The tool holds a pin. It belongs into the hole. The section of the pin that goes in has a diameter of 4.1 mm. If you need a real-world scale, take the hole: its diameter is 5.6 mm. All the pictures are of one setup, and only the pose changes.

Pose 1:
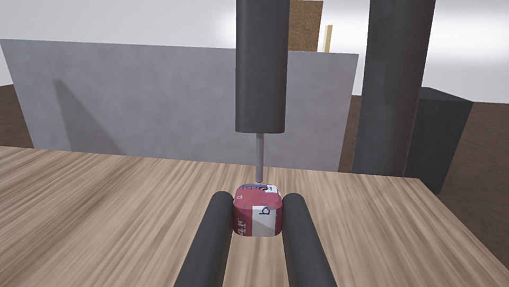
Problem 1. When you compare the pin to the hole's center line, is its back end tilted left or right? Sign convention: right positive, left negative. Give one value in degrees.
0
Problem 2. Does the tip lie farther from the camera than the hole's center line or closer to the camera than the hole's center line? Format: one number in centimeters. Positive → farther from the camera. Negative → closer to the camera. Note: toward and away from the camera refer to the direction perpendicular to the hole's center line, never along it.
-0.27
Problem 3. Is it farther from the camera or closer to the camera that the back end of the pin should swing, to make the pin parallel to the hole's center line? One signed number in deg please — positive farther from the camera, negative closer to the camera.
-1
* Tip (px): [259, 181]
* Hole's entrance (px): [263, 188]
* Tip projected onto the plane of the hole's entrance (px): [258, 190]
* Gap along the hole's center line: 0.47 cm

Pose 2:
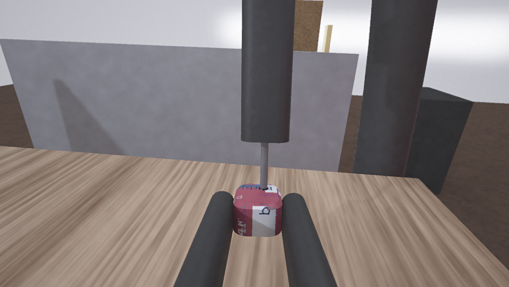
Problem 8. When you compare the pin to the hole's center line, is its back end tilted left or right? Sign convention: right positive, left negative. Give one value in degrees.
0
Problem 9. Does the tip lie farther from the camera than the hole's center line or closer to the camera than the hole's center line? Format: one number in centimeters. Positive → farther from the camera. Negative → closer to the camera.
0.00
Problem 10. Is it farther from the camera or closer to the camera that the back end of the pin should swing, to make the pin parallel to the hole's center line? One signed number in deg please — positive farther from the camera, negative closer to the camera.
0
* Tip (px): [263, 188]
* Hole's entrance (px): [263, 188]
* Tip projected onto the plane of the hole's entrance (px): [263, 188]
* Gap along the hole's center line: 0.02 cm

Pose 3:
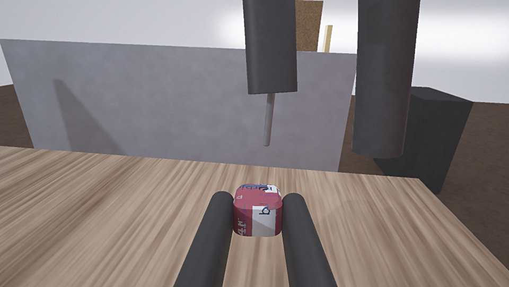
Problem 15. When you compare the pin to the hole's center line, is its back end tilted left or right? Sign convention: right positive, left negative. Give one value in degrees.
4
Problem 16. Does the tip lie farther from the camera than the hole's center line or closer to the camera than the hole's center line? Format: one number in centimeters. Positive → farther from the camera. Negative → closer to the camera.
0.47
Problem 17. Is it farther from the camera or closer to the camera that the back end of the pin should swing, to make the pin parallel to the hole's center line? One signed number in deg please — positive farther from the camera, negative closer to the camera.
5
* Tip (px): [266, 145]
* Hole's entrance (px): [263, 188]
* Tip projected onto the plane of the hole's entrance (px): [264, 185]
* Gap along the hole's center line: 2.31 cm

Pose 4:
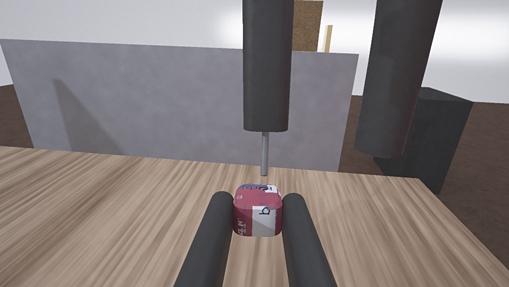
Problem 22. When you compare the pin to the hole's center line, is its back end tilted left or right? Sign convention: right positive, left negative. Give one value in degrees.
1
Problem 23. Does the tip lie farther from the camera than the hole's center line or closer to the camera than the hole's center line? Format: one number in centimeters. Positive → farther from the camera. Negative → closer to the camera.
0.24
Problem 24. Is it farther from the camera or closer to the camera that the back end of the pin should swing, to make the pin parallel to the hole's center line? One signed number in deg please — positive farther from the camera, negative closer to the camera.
-14
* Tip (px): [263, 176]
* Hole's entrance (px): [263, 188]
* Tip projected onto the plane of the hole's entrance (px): [263, 187]
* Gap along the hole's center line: 0.63 cm

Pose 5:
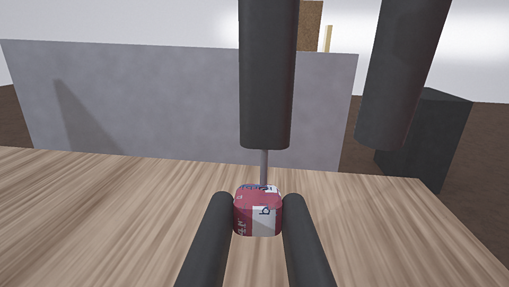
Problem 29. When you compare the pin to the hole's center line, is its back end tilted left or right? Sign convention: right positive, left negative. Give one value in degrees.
0
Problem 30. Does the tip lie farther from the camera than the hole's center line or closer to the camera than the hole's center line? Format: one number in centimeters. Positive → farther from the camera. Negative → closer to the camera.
0.18
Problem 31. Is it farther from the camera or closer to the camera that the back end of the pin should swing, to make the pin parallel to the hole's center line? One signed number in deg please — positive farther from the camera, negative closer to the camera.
12
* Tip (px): [263, 184]
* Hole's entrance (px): [263, 188]
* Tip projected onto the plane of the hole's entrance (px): [263, 187]
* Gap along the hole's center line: 0.17 cm
